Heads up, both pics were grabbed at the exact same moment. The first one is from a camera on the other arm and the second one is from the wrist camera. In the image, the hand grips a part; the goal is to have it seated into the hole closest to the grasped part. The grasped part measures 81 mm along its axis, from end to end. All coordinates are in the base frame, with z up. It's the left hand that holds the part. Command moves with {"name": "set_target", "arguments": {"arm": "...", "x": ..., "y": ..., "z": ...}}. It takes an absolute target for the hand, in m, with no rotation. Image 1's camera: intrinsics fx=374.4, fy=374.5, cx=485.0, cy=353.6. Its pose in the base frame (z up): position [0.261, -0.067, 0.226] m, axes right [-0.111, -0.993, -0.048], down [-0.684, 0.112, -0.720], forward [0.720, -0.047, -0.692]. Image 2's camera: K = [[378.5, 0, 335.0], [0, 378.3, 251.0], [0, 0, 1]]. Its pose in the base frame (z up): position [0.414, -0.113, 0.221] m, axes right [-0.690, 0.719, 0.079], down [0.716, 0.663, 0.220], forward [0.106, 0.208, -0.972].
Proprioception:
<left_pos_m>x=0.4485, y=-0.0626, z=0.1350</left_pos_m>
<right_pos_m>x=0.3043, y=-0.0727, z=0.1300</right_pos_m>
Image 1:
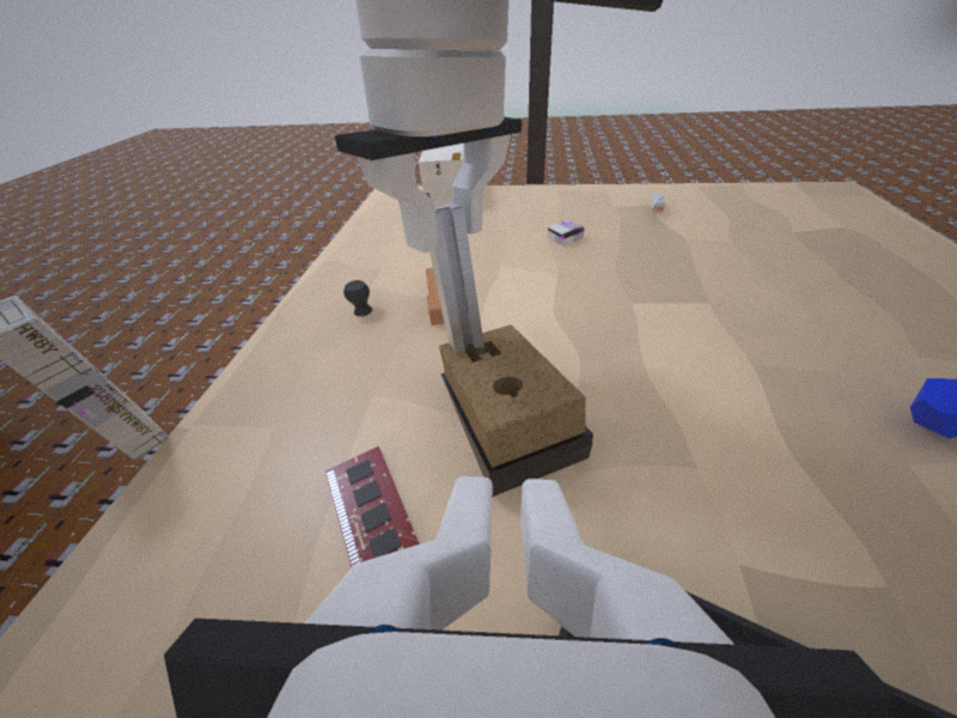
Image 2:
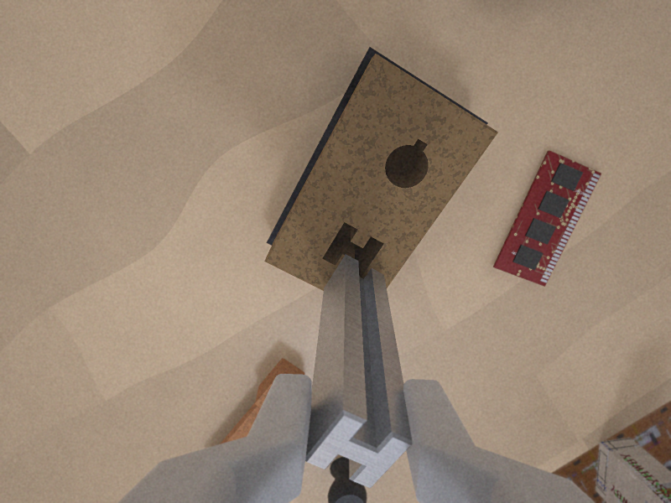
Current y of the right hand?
-0.0727
